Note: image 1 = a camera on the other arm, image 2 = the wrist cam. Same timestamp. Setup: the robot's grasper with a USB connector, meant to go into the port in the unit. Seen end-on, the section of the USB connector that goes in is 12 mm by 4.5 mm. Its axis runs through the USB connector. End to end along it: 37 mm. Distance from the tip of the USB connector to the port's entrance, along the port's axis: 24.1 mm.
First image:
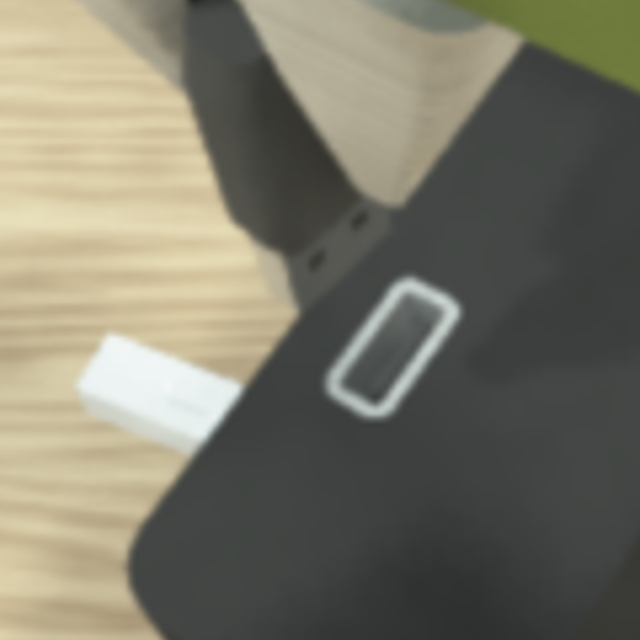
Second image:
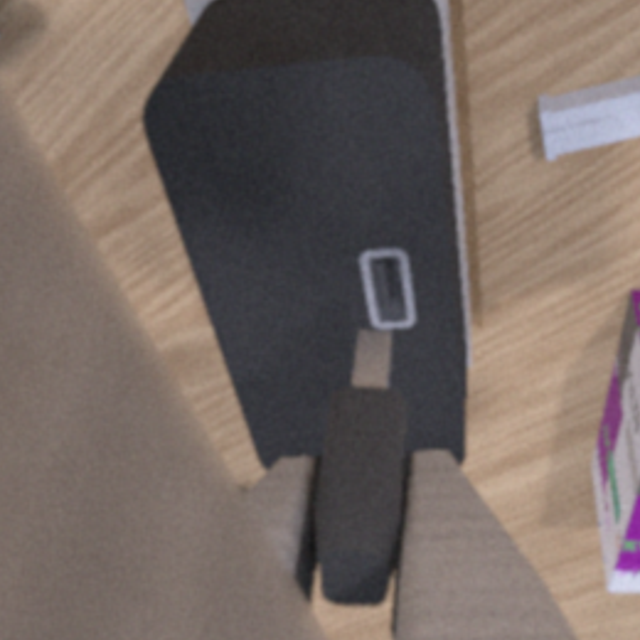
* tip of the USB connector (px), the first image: (329, 260)
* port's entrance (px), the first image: (392, 347)
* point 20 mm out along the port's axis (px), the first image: (361, 250)
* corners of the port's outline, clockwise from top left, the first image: (406, 287), (449, 310), (378, 409), (335, 385)
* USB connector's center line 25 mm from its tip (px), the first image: (283, 98)
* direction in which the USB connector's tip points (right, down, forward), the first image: [0.13, 0.61, 0.78]
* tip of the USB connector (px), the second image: (374, 363)
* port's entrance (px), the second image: (388, 290)
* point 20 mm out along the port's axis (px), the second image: (380, 366)
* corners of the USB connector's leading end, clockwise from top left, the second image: (358, 328), (390, 330), (388, 394), (358, 393)
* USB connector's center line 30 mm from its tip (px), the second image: (358, 529)
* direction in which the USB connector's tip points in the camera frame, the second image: [0.03, -0.76, 0.64]
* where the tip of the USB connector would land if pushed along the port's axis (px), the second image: (385, 269)
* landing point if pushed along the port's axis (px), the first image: (370, 378)

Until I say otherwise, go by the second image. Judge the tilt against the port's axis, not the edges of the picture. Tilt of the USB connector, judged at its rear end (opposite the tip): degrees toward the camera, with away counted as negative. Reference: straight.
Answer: -2°

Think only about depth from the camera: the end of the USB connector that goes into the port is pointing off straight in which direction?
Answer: Toward the camera

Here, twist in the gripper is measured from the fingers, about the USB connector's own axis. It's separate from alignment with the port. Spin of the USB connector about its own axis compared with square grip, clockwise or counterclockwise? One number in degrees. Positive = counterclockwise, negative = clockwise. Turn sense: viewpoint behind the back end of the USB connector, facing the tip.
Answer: -9

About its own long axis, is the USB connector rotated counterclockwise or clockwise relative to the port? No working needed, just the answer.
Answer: clockwise

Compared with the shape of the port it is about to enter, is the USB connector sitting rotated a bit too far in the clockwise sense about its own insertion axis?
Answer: Yes

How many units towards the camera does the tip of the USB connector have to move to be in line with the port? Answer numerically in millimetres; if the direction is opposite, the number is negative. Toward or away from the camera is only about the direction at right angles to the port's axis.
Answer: -3.8

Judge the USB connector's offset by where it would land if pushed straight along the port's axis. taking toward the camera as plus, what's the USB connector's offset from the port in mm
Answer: +3.8 mm

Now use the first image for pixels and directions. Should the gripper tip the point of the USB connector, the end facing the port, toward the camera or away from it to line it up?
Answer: Away from it
